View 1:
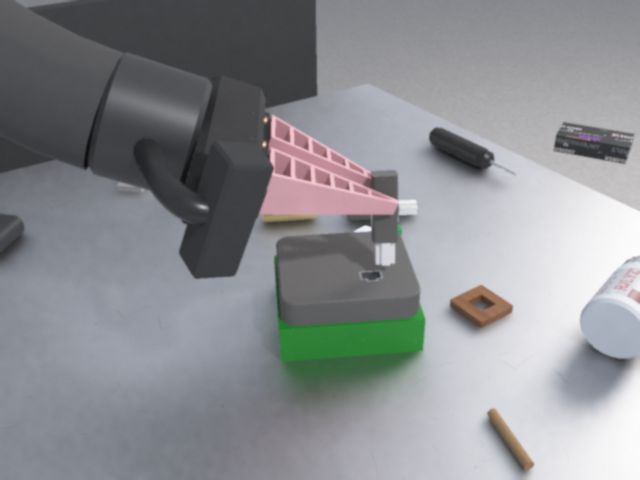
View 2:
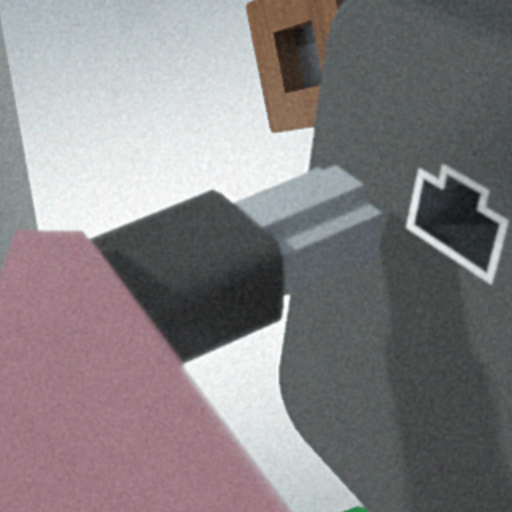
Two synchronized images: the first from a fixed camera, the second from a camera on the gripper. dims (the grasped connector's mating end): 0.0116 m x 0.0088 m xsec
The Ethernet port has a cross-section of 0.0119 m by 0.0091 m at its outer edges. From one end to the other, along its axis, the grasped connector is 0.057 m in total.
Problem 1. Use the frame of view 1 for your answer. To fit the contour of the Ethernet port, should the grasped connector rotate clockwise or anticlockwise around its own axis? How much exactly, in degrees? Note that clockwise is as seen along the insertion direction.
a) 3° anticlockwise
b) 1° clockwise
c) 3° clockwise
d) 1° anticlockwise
a
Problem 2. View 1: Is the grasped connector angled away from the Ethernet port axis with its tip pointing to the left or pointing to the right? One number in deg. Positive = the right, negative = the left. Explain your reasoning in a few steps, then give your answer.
Tip at (384,262)
50 mm back along its center line: (384,184)
If it were straight, that would be at (387,190)
The difference has a component of 3.5 px to the left
At about 1.73 px/mm, that's 3.5 / 1.73 = 2.0 mm
Its back end leans asin(2.0 / 50) = 2° that way, so its tip points to the right
Final answer: 2
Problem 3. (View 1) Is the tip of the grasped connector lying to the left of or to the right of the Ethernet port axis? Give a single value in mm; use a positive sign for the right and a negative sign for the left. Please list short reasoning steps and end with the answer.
Tip at (384,262), Ethernet port at (371,275)
Gap along the axis ≈ 8.5 mm
Pushed straight in, it lands at (384,273)
Its miss has a component of 13.2 px to the right
Scale that way ≈ 1.62 px/mm
Offset = 13.2 / 1.62 = 8.1 mm
Final answer: 8.1
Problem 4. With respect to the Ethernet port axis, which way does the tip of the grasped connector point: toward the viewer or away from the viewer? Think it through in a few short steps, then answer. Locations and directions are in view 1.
Tip at (384,262)
50 mm back along its center line: (384,184)
If it were straight, that would be at (387,190)
The difference has a component of 7.0 px away from the viewer
At about 0.8 px/mm, that's 7.0 / 0.8 = 8.8 mm
Its back end leans asin(8.8 / 50) = 10° that way, so its tip points toward the viewer
Final answer: toward
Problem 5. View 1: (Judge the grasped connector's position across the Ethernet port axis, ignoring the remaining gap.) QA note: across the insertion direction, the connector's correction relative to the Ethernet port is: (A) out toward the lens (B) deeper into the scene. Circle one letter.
A
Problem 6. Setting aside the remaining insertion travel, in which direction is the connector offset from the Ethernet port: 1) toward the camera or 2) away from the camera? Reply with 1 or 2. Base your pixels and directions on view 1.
2
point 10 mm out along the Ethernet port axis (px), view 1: (371,261)
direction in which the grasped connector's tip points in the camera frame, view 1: [0.04, 0.93, 0.37]
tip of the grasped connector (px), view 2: (349,209)
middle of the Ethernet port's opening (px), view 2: (454,224)
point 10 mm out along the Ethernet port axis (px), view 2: (387,241)
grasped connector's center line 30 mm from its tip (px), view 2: (140,297)
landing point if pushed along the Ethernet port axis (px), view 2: (403,196)
